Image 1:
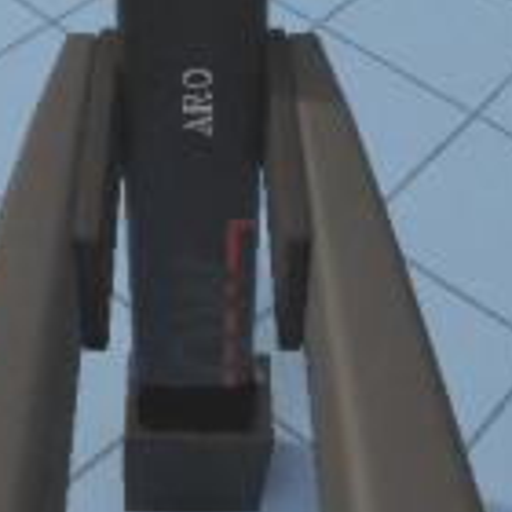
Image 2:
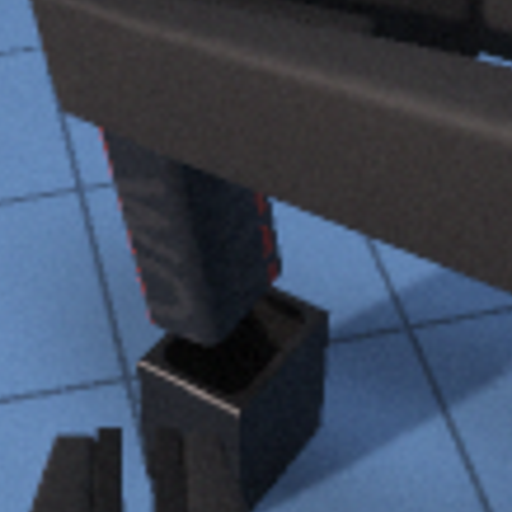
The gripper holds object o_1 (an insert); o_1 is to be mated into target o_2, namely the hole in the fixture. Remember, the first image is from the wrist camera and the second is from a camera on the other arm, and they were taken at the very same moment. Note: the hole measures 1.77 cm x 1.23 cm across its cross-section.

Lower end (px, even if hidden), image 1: x=192, y=359
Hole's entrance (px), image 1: x=198, y=395
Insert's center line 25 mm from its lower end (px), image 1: x=192, y=230
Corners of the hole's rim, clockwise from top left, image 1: x=139, y=359, x=258, y=362, x=261, y=432, x=136, y=429
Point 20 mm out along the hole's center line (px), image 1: x=206, y=318
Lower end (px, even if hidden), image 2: x=217, y=296
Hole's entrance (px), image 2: x=235, y=335
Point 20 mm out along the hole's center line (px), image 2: x=235, y=220
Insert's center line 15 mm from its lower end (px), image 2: x=197, y=205
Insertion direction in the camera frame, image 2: [0.06, 0.70, 0.72]
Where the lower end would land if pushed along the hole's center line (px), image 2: x=217, y=334
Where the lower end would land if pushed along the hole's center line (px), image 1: x=190, y=384

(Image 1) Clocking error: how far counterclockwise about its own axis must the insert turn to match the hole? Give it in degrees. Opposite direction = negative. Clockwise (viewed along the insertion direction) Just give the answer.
0

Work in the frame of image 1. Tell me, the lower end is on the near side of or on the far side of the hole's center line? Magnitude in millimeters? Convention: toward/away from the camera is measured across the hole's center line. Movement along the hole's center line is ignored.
1.8 mm to the far side

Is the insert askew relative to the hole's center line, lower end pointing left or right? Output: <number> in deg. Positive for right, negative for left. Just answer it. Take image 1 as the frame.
3

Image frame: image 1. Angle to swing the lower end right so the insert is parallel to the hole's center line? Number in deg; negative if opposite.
-3

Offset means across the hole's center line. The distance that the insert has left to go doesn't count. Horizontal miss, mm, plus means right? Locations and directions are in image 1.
-1.3 mm

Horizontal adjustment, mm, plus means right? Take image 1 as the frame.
1.3 mm

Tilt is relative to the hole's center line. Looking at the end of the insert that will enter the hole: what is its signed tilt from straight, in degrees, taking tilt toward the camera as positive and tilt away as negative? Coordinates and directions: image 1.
8°

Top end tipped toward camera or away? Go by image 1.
away

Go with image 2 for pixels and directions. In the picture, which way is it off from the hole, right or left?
left
